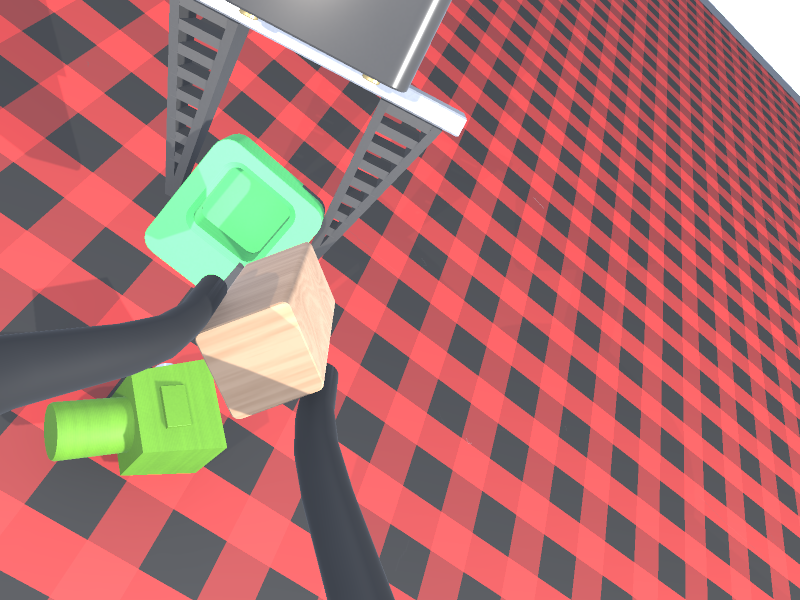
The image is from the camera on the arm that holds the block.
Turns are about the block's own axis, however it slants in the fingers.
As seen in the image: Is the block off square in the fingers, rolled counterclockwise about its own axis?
No
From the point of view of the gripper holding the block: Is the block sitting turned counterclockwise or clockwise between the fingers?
Clockwise
